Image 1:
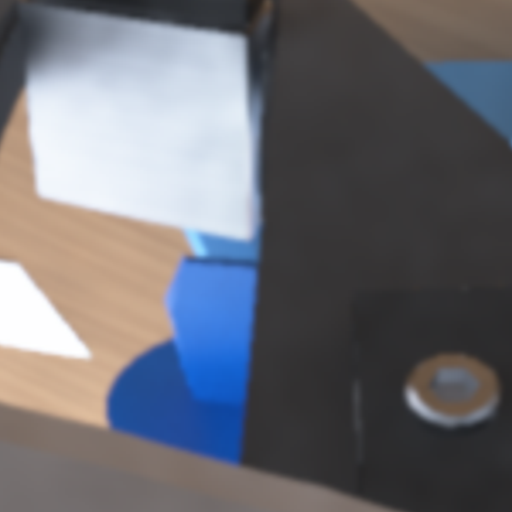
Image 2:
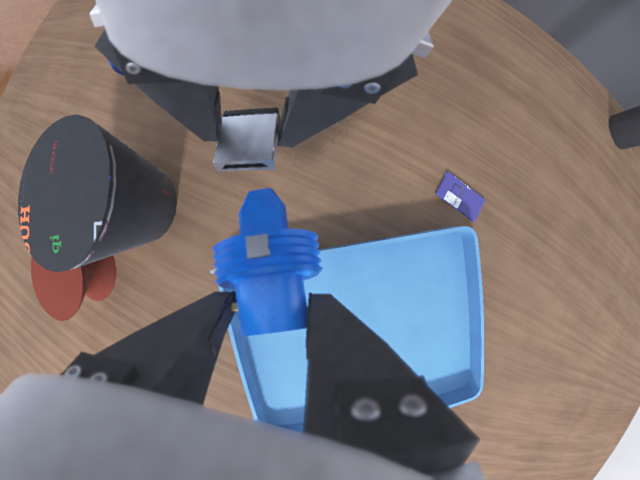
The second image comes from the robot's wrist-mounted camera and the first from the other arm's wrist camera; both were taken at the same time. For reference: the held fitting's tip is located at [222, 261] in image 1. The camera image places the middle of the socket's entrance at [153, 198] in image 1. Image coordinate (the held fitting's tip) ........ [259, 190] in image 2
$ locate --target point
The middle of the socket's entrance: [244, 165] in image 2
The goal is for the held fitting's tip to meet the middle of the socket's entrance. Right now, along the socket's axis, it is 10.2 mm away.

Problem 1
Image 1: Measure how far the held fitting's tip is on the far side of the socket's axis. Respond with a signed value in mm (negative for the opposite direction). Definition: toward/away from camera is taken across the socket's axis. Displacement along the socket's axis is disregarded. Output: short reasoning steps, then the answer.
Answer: Image 1: leading end at [222, 261], socket at [153, 198]
Image 2: leading end at [259, 190], socket at [244, 165]
Let g be the gap along the axis, d the offset away from image 1's camera, and s the offset to the right in image 1
s ≈ 7.7 mm
In image 1 it looks 8.3 mm out along the axis: 0.81 g - 0.58 d + 0.02 s = 8.3
In image 2 it looks 9.3 mm out along the axis: 0.86 g + 0.5 d + 0.05 s = 9.3
Solving: g = 10.2 mm, d = 0.2 mm
Answer: +0.2
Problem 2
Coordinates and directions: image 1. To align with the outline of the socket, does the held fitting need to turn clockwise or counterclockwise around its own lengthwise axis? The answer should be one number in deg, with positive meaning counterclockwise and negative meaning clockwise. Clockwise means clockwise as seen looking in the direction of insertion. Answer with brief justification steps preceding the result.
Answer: Across its leading end, its midline runs from [183, 258] to [262, 264]
Matched to the socket, that would run from [183, 258] to [262, 264]
So it's rolled about 0°
Answer: 0
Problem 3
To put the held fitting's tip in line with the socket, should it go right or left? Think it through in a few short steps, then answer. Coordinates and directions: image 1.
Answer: Leading end at [222, 261], socket at [153, 198]
Gap along the axis ≈ 10.2 mm
Pushed straight in, it lands at [220, 194]
Its miss has a component of 66.8 px right
Scale that way ≈ 8.65 px/mm
Offset = 66.8 / 8.65 = 7.7 mm
Answer: left
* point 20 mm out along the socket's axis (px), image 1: [162, 323]
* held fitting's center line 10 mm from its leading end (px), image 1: [235, 323]
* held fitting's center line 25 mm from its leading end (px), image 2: [265, 247]
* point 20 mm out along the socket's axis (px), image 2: [239, 209]
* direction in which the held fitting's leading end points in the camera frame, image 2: [-0.16, -0.95, 0.26]
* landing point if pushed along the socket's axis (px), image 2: [261, 168]
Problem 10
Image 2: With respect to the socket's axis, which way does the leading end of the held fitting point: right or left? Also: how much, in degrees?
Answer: 9° left
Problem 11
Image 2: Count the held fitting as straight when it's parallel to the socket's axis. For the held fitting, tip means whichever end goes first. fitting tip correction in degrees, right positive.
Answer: 9
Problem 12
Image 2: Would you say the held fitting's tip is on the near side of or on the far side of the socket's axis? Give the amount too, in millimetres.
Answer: 1.3 mm to the far side
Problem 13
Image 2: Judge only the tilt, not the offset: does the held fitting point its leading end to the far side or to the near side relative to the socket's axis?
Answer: far side
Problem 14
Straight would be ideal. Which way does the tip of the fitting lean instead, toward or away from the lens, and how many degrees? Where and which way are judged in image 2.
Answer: Away from the lens, 3°
